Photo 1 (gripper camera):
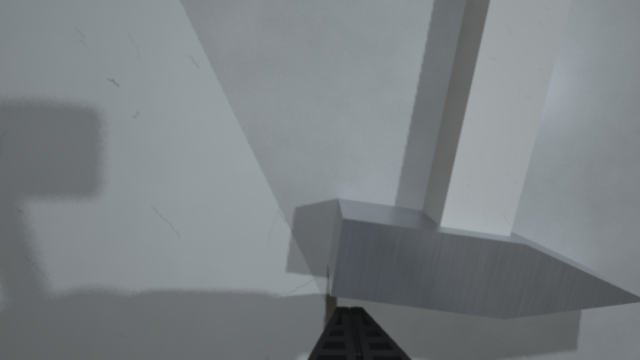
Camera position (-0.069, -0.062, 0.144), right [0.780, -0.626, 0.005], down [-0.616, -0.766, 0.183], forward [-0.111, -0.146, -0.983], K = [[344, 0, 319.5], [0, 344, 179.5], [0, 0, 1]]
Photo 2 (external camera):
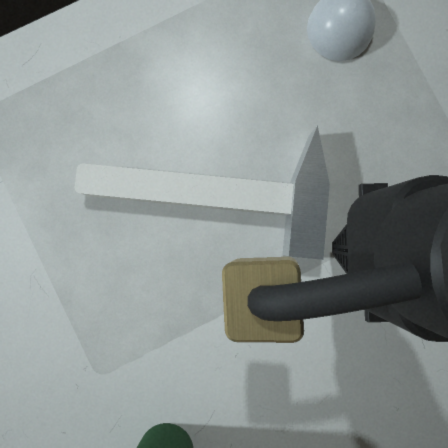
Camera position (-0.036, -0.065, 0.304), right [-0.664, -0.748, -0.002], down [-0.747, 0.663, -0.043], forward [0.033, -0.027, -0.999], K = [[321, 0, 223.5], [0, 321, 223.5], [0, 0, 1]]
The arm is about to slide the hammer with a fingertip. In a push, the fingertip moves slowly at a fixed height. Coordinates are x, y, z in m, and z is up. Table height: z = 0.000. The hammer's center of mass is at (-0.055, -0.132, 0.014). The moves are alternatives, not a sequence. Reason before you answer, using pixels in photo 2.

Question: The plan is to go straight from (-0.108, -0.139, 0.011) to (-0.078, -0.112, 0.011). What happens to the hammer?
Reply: Center of mass: (294, 204)
Path: (338, 242) to (293, 238)
Looking along the push, its line passes 0.030 m left of the center of mass.
Pushing on the left turns it clockwise.
Answer: It slides, and turns clockwise by about 25° (seen from above).

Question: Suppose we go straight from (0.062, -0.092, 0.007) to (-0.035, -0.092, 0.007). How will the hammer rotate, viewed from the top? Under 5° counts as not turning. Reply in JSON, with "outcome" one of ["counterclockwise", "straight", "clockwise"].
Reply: Center of mass: (294, 204)
Path: (176, 140) to (245, 216)
Looking along the push, its line passes 0.040 m right of the center of mass.
Pushing on the right turns it counterclockwise.
Answer: {"outcome": "counterclockwise"}

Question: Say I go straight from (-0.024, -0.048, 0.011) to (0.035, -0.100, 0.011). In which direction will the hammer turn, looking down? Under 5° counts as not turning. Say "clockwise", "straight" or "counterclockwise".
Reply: Center of mass: (294, 204)
Path: (201, 239) to (201, 154)
Looking along the push, its line passes 0.084 m left of the center of mass.
Pushing on the left turns it clockwise.
Answer: clockwise

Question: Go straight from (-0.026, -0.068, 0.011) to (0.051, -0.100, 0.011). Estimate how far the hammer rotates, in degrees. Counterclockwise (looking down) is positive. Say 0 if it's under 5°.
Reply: Center of mass: (294, 204)
Path: (219, 226) to (189, 141)
Looking along the push, its line passes 0.070 m left of the center of mass.
Pushing on the left turns it clockwise.
Answer: -33

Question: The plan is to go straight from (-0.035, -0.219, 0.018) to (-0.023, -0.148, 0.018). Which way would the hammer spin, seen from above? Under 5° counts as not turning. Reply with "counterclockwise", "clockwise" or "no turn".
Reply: Center of mass: (294, 204)
Path: (351, 123) to (284, 164)
Looking along the push, its line passes 0.035 m right of the center of mass.
Pushing on the right turns it counterclockwise.
Answer: counterclockwise
